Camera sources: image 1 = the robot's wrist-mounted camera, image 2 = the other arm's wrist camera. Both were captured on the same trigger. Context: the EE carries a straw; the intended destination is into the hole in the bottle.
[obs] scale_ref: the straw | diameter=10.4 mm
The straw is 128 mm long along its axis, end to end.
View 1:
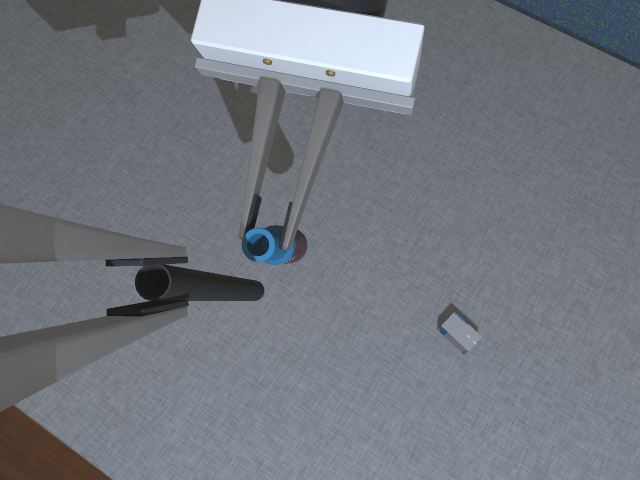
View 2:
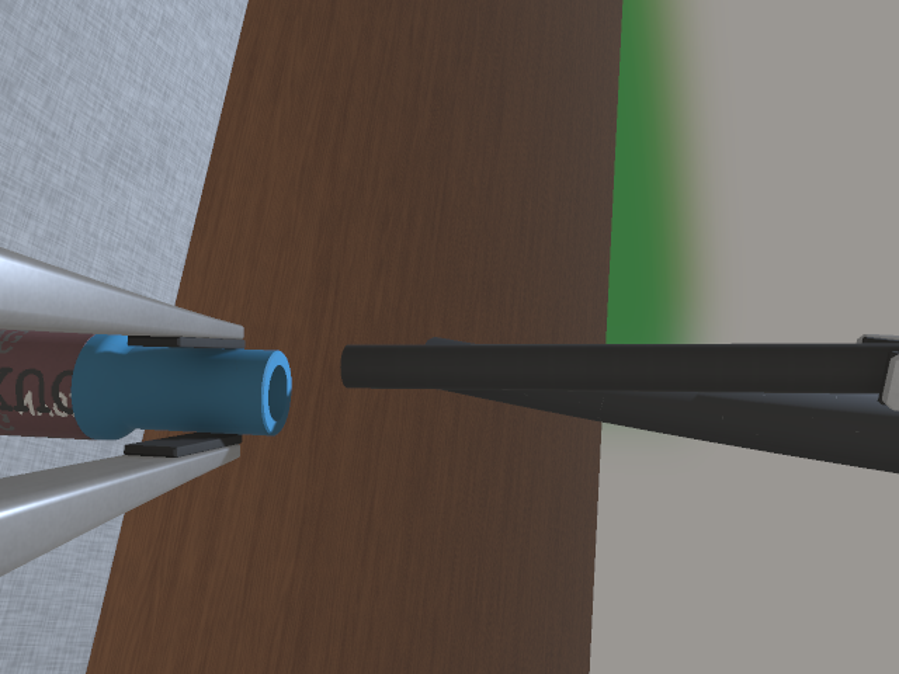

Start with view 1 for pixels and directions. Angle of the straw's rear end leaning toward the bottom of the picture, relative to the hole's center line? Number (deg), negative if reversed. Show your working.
Tip at (254, 290)
50 mm back along its center line: (227, 288)
If it were straight, that would be at (220, 299)
The difference has a component of 10.6 px toward the top of the picture
At about 2.43 px/mm, that's 10.6 / 2.43 = 4.4 mm
Its rear end leans asin(4.4 / 50) = 5° that way, so its tip points toward the bottom of the picture
Answer: -5
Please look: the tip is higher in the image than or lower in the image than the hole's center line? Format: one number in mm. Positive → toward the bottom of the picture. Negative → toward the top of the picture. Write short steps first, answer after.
Tip at (254, 290), hole at (258, 244)
Gap along the axis ≈ 9.1 mm
Pushed straight in, it lands at (259, 289)
Its miss has a component of 44.3 px toward the bottom of the picture
Scale that way ≈ 1.93 px/mm
Offset = 44.3 / 1.93 = 23.0 mm
Answer: 23.0
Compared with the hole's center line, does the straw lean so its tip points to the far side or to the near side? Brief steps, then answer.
Tip at (254, 290)
50 mm back along its center line: (227, 288)
If it were straight, that would be at (220, 299)
The difference has a component of 8.1 px to the near side
At about 2.33 px/mm, that's 8.1 / 2.33 = 3.5 mm
Its rear end leans asin(3.5 / 50) = 4° that way, so its tip points to the far side
Answer: far side
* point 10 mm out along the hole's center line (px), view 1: (252, 244)
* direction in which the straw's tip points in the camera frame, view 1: [0.10, 0.11, 0.99]
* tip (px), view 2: (348, 366)
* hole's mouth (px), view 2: (278, 393)
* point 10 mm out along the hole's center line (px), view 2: (324, 395)
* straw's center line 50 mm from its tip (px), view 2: (560, 367)
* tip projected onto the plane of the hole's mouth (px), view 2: (311, 365)
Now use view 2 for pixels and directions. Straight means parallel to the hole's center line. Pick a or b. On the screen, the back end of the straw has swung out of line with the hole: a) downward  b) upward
b
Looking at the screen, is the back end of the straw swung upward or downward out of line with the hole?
upward
